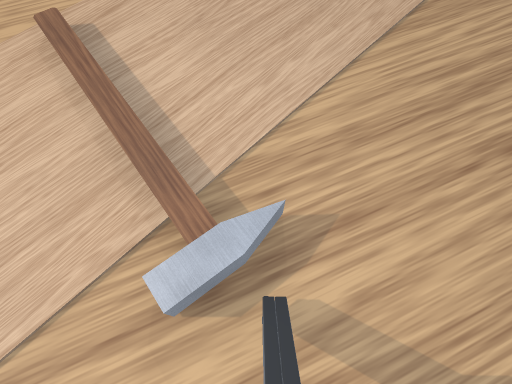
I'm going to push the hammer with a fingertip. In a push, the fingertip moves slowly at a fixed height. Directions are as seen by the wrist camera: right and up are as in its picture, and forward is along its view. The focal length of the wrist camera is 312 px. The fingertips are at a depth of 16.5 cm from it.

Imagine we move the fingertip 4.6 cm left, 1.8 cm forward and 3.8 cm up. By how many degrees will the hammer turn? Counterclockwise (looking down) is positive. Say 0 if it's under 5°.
0
